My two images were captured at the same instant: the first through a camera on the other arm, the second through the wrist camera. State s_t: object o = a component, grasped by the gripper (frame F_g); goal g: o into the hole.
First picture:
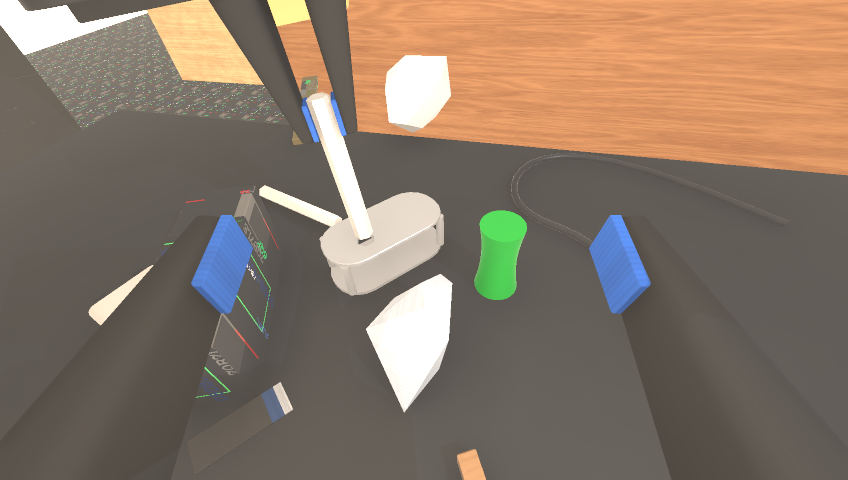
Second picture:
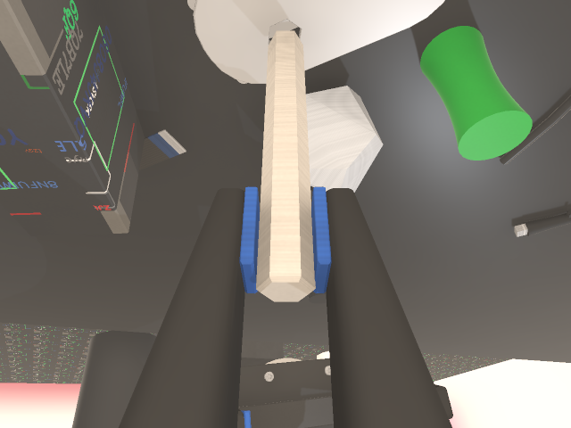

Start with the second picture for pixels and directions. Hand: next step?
Swing the component's back end 4° right and 4° away from the camera, pivoting on its tip. Turn it 22° counterclockwise, as seen from its back end. Then slide it straight in.
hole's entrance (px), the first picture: (365, 239)
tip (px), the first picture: (364, 234)
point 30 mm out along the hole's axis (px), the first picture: (356, 198)
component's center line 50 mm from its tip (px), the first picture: (338, 157)
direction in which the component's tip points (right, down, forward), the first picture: [0.15, 0.73, 0.67]
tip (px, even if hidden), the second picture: (285, 44)
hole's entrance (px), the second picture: (284, 36)
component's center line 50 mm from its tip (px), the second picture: (285, 167)
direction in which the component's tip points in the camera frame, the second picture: [0.00, -0.80, 0.60]
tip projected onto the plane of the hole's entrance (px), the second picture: (284, 36)
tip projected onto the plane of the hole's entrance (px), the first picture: (365, 239)
